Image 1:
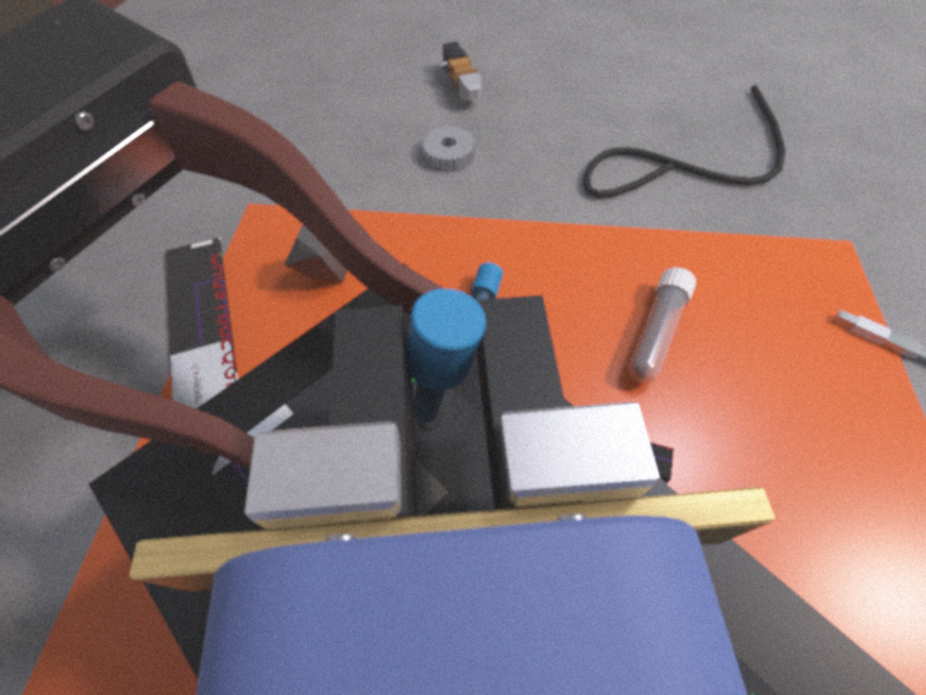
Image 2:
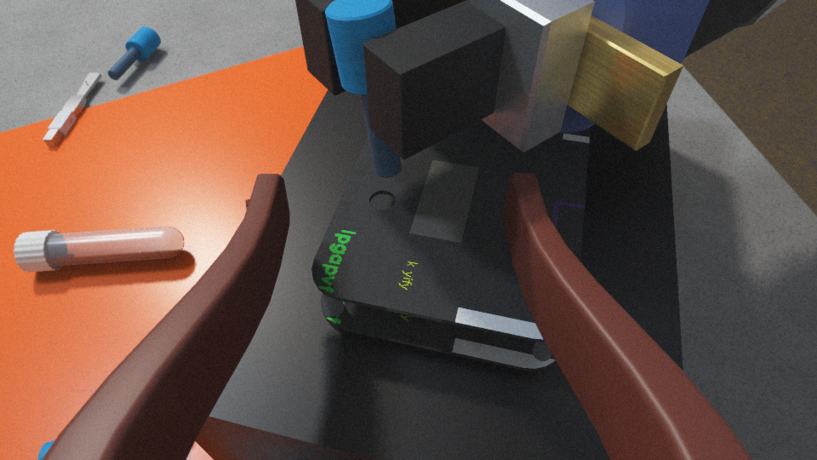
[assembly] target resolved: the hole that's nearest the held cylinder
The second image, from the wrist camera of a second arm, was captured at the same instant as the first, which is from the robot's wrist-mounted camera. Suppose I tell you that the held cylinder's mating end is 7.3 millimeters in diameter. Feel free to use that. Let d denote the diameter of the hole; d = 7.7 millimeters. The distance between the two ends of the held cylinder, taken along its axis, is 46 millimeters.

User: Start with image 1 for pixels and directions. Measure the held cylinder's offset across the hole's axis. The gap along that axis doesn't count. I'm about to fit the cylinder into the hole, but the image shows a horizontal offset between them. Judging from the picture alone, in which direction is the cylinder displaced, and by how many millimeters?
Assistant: Left, 1 mm.
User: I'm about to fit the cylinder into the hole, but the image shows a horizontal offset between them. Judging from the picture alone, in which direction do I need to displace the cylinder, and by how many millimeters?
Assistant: Right, 1 mm.
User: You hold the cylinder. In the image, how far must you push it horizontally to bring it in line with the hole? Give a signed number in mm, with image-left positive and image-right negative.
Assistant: -1 mm
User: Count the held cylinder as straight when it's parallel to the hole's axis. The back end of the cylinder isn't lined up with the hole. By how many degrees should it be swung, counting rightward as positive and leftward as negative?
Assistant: -10°
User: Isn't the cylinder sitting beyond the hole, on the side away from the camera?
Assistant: No
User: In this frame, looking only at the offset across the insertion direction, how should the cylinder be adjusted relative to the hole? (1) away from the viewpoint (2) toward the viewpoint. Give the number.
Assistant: 1
